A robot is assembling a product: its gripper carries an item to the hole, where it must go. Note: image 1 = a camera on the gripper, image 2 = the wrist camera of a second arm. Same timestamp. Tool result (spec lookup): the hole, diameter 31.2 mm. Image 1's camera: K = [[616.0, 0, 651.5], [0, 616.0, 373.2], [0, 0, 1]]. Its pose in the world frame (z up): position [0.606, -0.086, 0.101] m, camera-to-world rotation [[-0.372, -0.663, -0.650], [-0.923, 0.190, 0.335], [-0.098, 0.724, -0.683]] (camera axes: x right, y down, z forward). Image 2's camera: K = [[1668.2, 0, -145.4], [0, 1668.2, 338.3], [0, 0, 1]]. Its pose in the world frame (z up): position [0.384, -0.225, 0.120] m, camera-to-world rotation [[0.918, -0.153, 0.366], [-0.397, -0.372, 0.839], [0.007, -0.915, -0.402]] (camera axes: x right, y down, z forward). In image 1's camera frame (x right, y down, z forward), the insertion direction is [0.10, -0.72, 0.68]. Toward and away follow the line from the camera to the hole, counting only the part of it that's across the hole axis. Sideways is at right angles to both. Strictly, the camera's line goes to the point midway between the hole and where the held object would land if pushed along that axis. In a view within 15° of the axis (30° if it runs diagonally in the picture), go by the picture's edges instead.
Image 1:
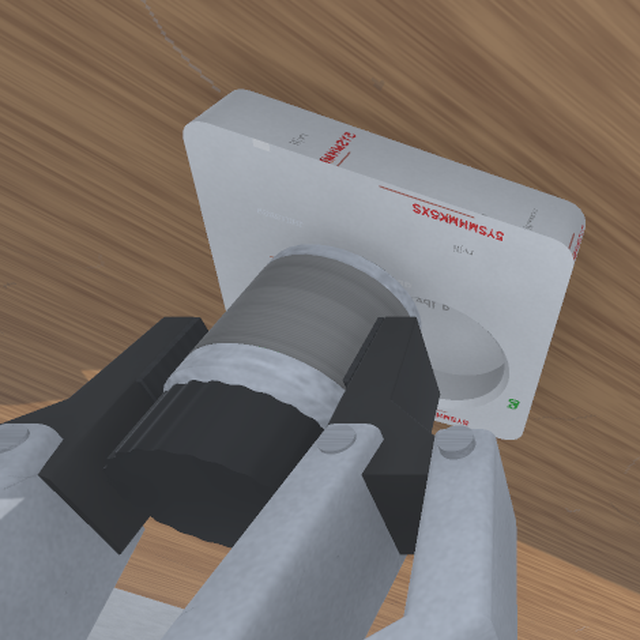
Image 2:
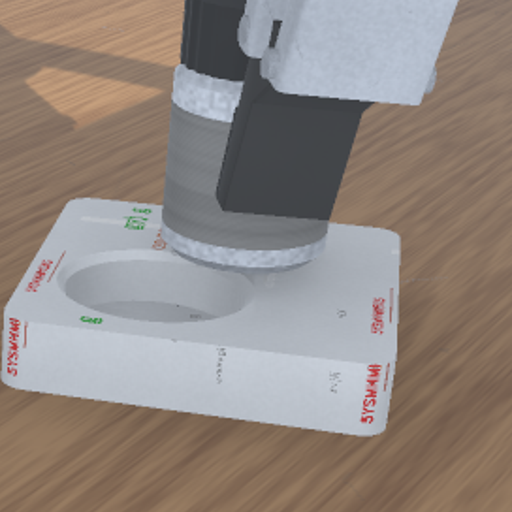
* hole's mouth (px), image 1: (431, 357)
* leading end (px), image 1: (350, 300)
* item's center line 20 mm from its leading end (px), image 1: (299, 375)
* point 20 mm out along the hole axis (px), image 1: (395, 430)
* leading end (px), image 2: (241, 248)
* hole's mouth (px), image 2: (154, 284)
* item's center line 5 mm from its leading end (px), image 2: (243, 222)
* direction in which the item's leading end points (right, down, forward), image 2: [-0.01, 0.92, 0.40]
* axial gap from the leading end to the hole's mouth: 3 mm
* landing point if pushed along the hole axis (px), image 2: (239, 262)
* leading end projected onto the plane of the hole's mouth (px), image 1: (356, 292)
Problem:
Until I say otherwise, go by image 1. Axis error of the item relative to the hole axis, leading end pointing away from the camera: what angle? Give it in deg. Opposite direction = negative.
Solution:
0
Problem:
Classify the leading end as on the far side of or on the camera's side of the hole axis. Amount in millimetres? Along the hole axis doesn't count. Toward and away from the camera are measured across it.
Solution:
8 mm to the camera's side
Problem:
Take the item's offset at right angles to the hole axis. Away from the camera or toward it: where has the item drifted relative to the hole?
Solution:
Toward it
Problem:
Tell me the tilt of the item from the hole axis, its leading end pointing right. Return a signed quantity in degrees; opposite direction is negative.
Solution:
0
